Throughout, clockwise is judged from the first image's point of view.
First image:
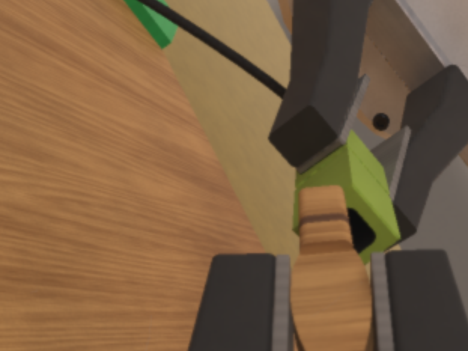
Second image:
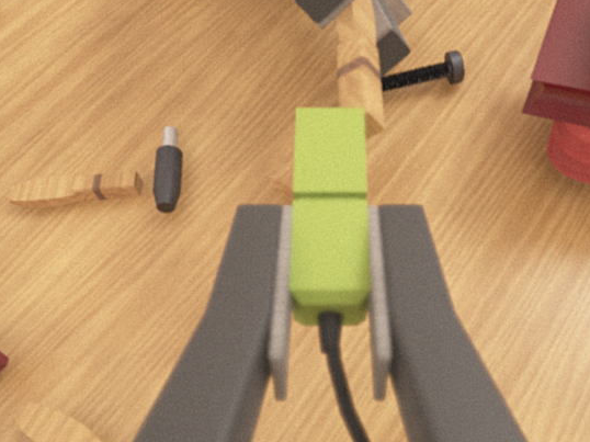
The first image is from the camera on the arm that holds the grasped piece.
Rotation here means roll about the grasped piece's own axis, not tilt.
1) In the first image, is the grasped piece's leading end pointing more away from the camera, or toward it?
away
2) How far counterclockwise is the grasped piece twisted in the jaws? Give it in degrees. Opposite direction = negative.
3.5
